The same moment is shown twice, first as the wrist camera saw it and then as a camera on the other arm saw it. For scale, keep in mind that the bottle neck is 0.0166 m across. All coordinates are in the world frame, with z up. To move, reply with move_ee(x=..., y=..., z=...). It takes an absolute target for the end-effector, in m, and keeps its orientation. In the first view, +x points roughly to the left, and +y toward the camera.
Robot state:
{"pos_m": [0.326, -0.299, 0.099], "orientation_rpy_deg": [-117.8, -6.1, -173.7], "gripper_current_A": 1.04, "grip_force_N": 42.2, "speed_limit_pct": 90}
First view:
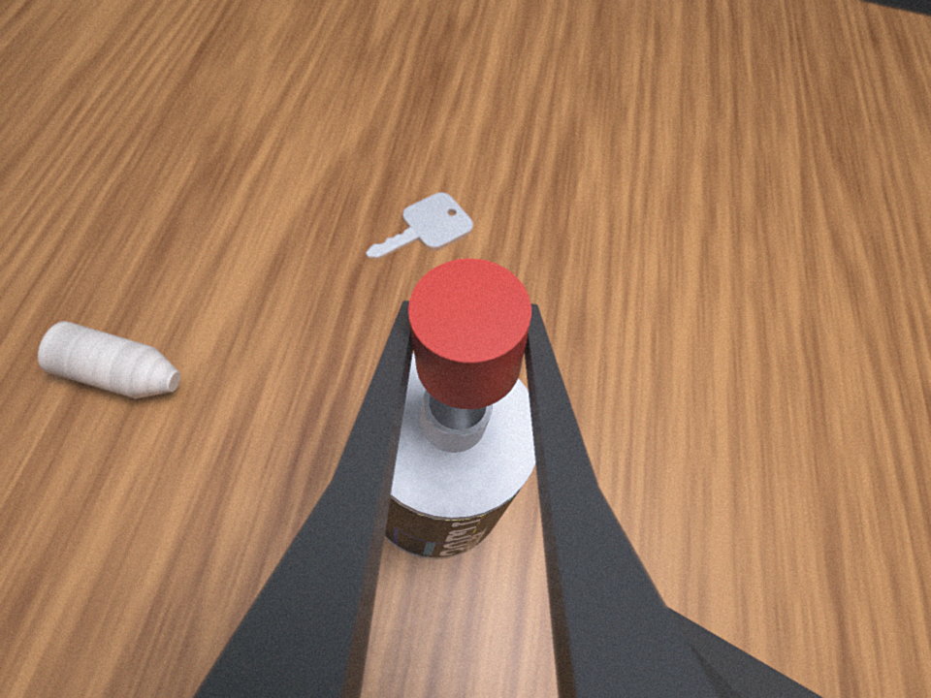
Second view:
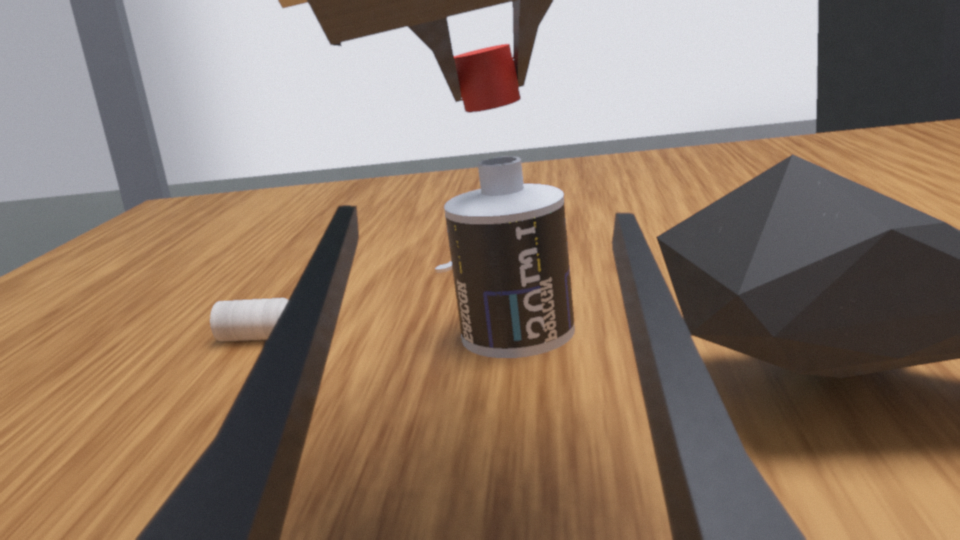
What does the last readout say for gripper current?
1.04 A
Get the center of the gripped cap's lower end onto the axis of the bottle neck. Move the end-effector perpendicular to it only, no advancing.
move_ee(x=0.326, y=-0.299, z=0.099)
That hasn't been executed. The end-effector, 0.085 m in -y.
move_ee(x=0.326, y=-0.384, z=0.099)
